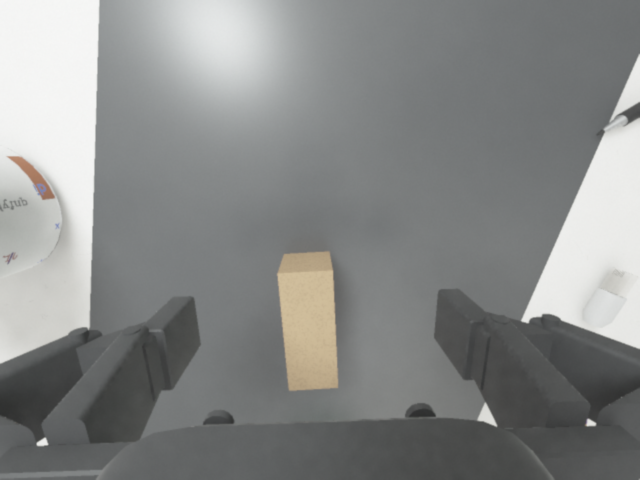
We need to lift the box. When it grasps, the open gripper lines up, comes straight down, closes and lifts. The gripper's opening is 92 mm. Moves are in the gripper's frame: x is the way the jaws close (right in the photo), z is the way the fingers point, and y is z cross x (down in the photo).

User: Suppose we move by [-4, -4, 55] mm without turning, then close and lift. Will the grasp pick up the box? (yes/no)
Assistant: yes
